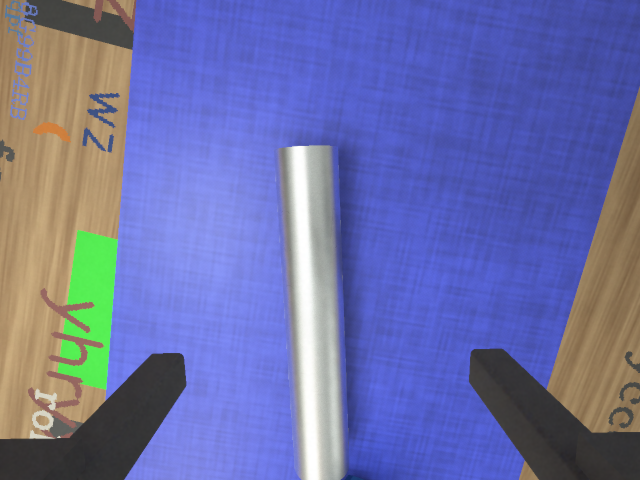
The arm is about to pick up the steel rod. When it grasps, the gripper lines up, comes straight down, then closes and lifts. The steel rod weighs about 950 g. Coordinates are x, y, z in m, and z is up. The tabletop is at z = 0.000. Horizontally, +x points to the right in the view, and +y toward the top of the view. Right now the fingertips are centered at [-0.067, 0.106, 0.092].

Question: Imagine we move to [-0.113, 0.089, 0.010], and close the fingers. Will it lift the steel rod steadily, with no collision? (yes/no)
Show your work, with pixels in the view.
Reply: Open fingertips: [161, 317] and [316, 315]
Their height above the table: 0.010 m
Way in: a finger hits the steel rod at [319, 338].
Answer: no

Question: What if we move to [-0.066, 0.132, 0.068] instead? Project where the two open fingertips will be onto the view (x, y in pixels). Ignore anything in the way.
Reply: [211, 264] and [448, 260]

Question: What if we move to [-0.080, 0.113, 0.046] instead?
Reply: [196, 295] and [393, 292]

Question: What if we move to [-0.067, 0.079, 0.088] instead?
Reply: [197, 440] and [456, 438]

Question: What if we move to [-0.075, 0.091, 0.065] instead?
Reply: [195, 368] and [415, 365]

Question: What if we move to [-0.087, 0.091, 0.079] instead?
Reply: [145, 389] and [389, 386]

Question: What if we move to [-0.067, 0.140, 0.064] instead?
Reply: [210, 240] and [443, 235]
